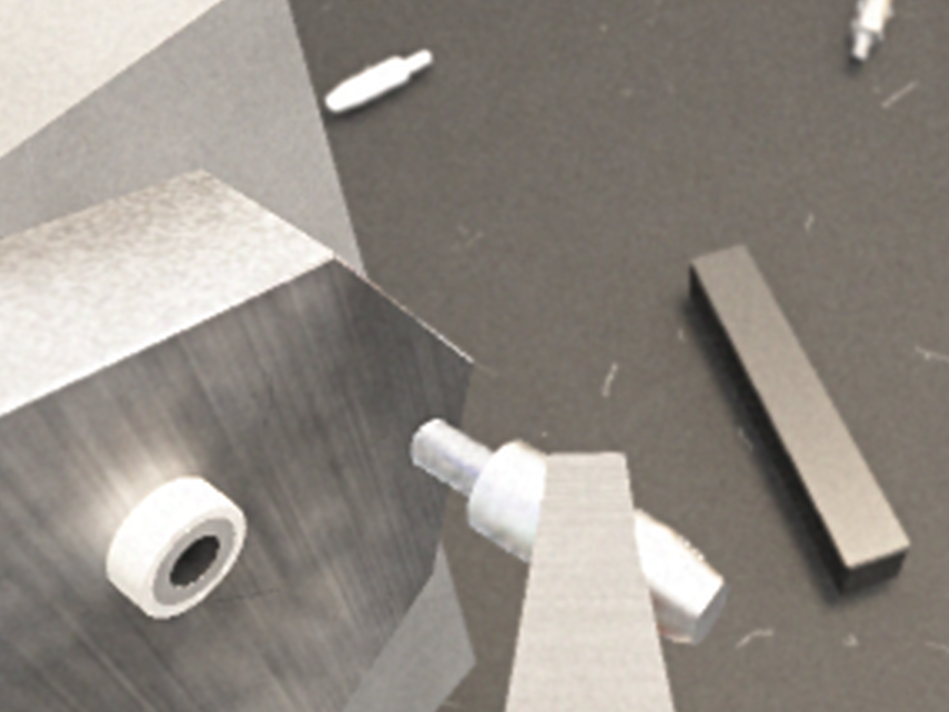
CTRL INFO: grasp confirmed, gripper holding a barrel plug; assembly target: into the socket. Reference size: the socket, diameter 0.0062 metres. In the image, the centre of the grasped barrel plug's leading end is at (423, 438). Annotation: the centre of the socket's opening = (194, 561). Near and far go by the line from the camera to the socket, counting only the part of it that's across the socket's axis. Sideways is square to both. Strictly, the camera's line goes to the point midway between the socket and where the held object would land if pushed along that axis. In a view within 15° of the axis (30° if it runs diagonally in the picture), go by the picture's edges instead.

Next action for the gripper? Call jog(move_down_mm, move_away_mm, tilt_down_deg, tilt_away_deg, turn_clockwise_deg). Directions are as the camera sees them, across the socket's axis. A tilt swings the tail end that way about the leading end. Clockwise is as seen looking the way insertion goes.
jog(24.0, -11.1, 2, 4, 0)
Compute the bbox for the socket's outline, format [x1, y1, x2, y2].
[169, 534, 219, 587]
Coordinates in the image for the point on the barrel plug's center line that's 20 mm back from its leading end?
(566, 526)
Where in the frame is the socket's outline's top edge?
(215, 535)
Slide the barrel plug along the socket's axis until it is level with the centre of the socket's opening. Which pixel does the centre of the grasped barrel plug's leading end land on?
(379, 408)
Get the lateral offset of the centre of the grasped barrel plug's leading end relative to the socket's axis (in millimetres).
26.4
